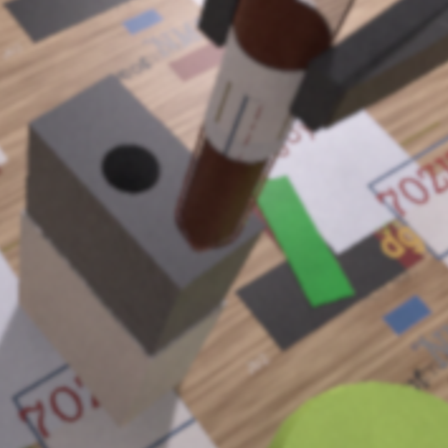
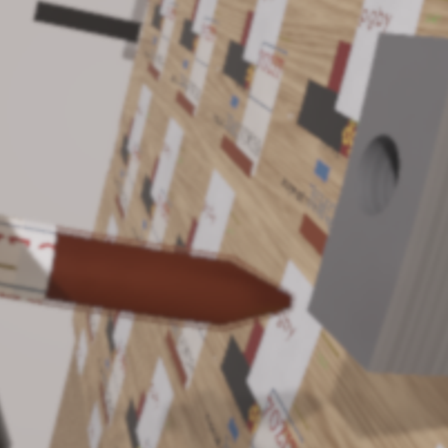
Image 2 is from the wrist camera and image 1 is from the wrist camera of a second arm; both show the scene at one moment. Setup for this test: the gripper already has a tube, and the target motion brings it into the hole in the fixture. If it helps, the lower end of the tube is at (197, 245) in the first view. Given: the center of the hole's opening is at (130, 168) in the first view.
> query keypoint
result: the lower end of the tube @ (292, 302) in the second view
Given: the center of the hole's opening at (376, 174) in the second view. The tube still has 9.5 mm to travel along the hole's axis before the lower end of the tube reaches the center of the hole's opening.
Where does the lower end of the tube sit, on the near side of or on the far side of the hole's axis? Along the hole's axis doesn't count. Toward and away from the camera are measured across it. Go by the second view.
far side
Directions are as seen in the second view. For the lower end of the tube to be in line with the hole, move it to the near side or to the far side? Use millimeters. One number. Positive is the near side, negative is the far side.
+15.2
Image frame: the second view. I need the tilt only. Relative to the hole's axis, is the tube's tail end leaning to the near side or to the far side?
far side
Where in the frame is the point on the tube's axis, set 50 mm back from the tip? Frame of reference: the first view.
(234, 152)
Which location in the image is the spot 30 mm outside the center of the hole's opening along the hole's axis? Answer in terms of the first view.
(144, 110)
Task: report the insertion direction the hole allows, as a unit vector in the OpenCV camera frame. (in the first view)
[-0.04, 0.49, 0.87]
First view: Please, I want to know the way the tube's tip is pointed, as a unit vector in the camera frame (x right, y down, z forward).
[0.00, 0.45, 0.89]
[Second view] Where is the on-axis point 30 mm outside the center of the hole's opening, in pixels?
(264, 152)
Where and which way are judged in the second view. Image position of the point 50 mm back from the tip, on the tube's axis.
(95, 273)
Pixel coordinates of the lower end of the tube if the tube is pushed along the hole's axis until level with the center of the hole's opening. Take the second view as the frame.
(324, 305)
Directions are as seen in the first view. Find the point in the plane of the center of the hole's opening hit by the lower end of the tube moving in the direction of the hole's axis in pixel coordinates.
(191, 260)
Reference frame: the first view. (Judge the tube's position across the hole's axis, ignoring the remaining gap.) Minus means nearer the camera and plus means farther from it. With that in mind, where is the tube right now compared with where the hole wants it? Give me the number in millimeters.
-25.6 mm
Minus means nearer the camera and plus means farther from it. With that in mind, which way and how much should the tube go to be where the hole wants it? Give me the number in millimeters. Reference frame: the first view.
+25.6 mm
